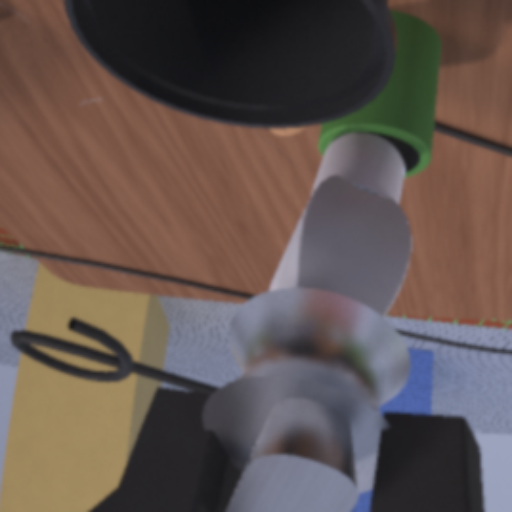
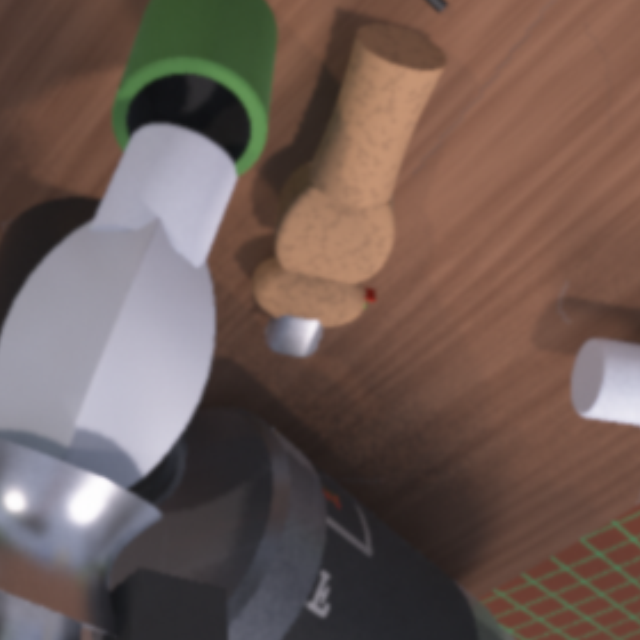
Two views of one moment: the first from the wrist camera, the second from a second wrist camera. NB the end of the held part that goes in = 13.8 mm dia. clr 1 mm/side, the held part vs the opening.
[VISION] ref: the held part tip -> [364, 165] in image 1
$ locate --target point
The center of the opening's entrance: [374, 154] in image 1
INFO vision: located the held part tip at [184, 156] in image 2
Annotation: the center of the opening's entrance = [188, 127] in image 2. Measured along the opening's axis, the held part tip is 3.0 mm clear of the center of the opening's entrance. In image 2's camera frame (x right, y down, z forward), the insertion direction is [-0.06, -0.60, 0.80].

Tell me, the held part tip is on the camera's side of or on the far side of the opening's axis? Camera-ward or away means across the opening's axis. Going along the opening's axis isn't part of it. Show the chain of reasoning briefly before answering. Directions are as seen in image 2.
Image 2: tip at [184, 156], opening at [188, 127]
Image 1: tip at [364, 165], opening at [374, 154]
Let g be the gap along the axis, d the offset away from image 2's camera, and s the offset to the right in image 2
s ≈ 0.3 mm
In image 2 it looks 3.6 mm out along the axis: 0.58 g + 0.81 d = 3.6
In image 1 it looks 1.9 mm out along the axis: 0.89 g - 0.39 d + 0.25 s = 1.9
Solving: g = 3.0 mm, d = 2.3 mm
=> Far side
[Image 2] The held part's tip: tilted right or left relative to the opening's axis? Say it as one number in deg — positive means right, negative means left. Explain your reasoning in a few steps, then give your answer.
Tip at [184, 156]
50 mm back along its center line: [29, 550]
If it were straight, that would be at [121, 501]
The difference has a component of 91.4 px left
At about 10.43 px/mm, that's 91.4 / 10.43 = 8.8 mm
Its tail end leans asin(8.8 / 50) = 10° that way, so its tip points right
=> 10
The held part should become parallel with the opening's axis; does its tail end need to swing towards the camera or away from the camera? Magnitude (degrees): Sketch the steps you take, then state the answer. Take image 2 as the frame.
If it were straight, the held part would be seen about 37° from end-on
It's seen about 63° from end-on
Its tail end leans 63 - 37 = 26° away from the camera, so its tip points towards the camera
=> 26 degrees towards
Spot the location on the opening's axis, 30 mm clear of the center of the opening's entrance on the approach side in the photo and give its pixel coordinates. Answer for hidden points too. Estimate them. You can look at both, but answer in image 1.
[357, 326]
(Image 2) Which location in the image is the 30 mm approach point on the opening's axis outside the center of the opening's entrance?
[153, 298]
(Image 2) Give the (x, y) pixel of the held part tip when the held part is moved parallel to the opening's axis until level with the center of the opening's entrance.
[188, 141]
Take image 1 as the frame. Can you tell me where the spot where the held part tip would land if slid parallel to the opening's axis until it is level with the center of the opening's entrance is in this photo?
[366, 149]
